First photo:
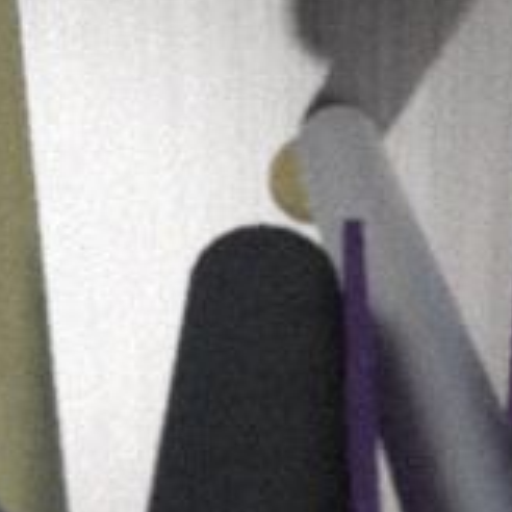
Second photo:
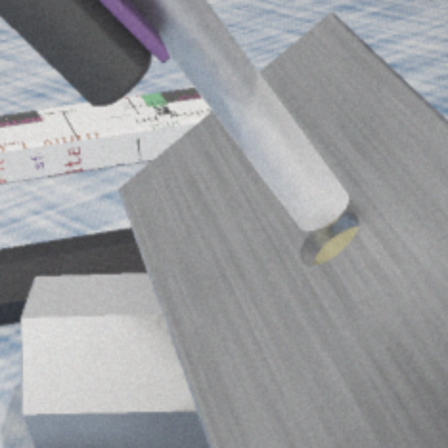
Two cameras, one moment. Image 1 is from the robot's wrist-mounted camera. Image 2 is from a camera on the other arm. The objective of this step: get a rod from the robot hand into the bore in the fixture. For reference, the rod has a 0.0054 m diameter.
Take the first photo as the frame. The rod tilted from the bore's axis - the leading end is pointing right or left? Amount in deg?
Left, 4°
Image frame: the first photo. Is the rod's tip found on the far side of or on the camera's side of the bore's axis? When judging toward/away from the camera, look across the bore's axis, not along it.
Camera's side
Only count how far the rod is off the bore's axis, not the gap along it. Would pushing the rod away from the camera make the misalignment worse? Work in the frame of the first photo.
No
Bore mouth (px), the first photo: (318, 179)
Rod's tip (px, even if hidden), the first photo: (336, 144)
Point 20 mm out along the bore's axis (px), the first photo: (339, 334)
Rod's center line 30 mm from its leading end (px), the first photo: (430, 396)
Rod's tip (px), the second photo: (326, 215)
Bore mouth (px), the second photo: (328, 238)
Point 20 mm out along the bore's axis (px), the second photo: (192, 83)
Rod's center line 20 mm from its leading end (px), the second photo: (205, 51)
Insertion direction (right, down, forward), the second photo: [0.63, 0.68, 0.36]
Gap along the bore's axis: 0.6 mm
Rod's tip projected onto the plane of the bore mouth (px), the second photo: (331, 219)
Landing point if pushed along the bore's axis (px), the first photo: (335, 140)
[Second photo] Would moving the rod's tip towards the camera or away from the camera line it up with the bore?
Towards
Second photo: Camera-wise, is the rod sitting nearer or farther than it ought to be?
farther
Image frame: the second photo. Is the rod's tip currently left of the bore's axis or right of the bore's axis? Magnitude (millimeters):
Right, 1.3 mm
